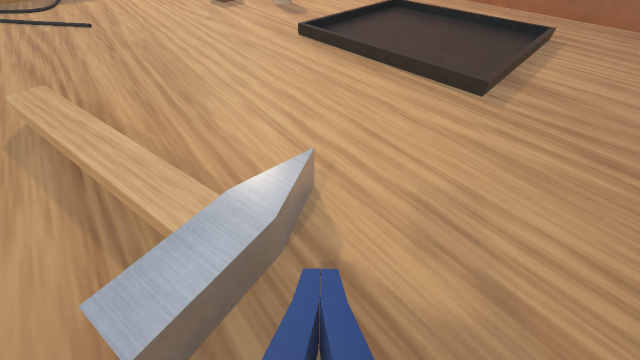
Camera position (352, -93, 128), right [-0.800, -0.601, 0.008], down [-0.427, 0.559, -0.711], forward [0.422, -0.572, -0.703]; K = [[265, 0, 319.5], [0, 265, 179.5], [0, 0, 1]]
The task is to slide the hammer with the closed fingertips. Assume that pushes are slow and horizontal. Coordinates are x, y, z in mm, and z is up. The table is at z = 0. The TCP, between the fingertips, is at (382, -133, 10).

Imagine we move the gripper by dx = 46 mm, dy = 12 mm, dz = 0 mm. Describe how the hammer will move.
It slides along with almost no turn.

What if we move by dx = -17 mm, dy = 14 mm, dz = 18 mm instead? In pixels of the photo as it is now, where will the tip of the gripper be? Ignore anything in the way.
(335, 330)

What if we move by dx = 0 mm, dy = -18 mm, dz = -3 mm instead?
(342, 262)
